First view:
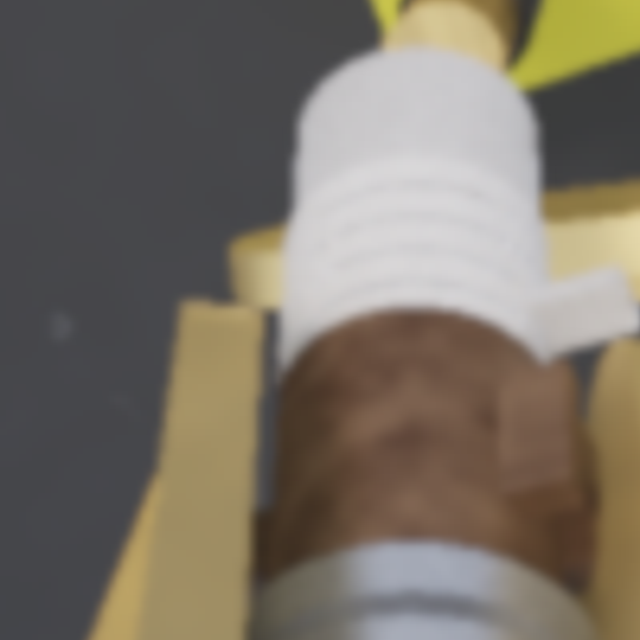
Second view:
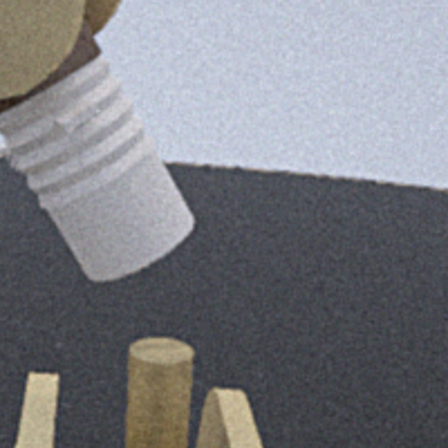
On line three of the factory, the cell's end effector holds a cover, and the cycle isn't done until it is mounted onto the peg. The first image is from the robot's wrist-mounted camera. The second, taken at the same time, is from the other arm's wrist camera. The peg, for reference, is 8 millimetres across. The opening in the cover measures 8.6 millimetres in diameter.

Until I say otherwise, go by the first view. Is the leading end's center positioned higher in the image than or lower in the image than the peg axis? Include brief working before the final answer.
Leading end at (417, 139), peg at (441, 63)
Gap along the axis ≈ 12.9 mm
Pushed straight on, it lands at (432, 108)
Its miss has a component of 45.4 px down in the image
Scale that way ≈ 15.11 px/mm
Offset = 45.4 / 15.11 = 3.0 mm
So: lower
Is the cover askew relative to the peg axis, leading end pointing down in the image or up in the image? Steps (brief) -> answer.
Leading end at (417, 139)
30 mm back along its center line: (414, 499)
If it were straight, that would be at (369, 236)
The difference has a component of 281.4 px down in the image
At about 18.7 px/mm, that's 281.4 / 18.7 = 15.0 mm
Its back end leans asin(15.0 / 30) = 30° that way, so its leading end points up in the image
So: up
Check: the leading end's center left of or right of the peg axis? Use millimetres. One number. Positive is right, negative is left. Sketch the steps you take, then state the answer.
Leading end at (417, 139), peg at (441, 63)
Gap along the axis ≈ 12.9 mm
Pushed straight on, it lands at (432, 108)
Its miss has a component of 8.2 px left
Scale that way ≈ 15.1 px/mm
Offset = 8.2 / 15.1 = 0.5 mm
So: -0.5
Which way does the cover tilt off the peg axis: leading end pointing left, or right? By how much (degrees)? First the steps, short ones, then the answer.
Leading end at (417, 139)
30 mm back along its center line: (414, 499)
If it were straight, that would be at (369, 236)
The difference has a component of 41.4 px right
At about 19.27 px/mm, that's 41.4 / 19.27 = 2.1 mm
Its back end leans asin(2.1 / 30) = 4° that way, so its leading end points left
So: 4° left
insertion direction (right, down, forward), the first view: [0.13, -0.28, 0.95]
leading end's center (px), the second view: (141, 249)
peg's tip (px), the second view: (161, 350)
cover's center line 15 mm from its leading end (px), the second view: (79, 142)
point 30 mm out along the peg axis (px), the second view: (172, 110)
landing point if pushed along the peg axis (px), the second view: (137, 347)
